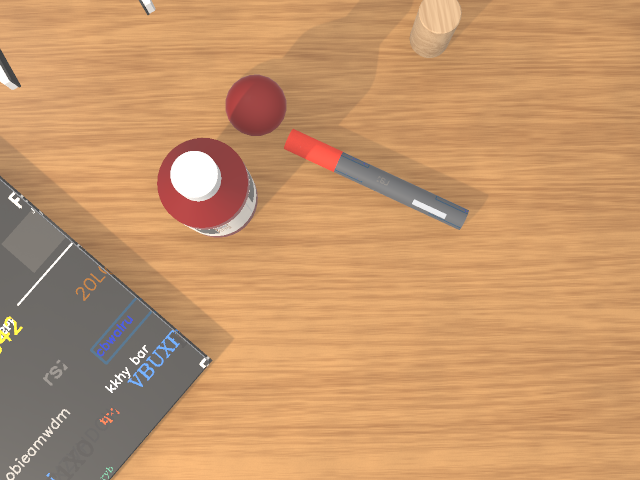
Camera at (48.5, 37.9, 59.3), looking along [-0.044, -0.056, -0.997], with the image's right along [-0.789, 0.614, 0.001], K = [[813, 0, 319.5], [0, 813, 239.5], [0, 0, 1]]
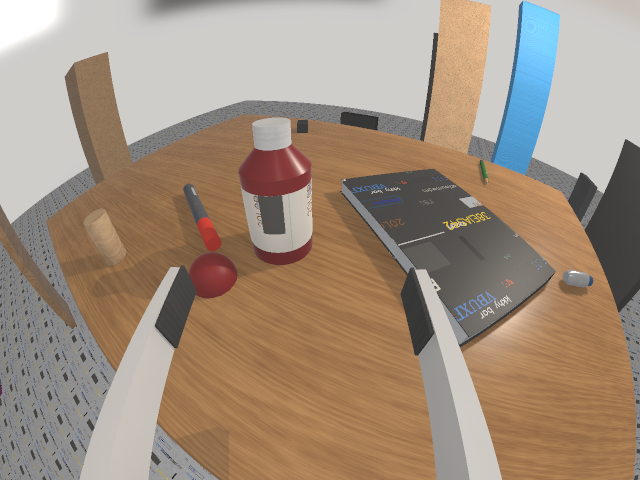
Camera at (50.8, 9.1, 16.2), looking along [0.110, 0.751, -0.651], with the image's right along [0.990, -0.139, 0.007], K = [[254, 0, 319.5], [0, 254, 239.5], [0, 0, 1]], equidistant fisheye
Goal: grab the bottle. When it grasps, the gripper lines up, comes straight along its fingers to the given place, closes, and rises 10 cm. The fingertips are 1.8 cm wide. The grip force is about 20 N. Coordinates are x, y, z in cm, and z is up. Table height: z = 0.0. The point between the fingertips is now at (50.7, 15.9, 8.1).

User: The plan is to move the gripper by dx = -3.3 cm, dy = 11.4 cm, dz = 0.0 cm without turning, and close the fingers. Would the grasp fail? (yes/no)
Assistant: yes

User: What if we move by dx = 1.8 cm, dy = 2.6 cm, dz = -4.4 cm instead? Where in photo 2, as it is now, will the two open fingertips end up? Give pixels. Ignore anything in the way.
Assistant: (250, 292) and (399, 292)

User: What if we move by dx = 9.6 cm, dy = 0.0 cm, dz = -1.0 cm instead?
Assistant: (396, 274) and (529, 267)

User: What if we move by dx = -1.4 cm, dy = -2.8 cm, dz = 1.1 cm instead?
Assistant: (136, 317) and (404, 330)

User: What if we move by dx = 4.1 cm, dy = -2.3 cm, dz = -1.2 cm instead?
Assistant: (286, 332) and (488, 319)

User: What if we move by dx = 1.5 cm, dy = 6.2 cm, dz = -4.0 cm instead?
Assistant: (247, 248) and (378, 249)

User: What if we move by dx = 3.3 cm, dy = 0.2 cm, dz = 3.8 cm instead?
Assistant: (247, 193) and (494, 200)

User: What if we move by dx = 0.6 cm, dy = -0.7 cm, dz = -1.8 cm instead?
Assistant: (213, 314) and (412, 315)

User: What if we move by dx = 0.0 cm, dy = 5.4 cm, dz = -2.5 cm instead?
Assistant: (221, 241) and (364, 242)
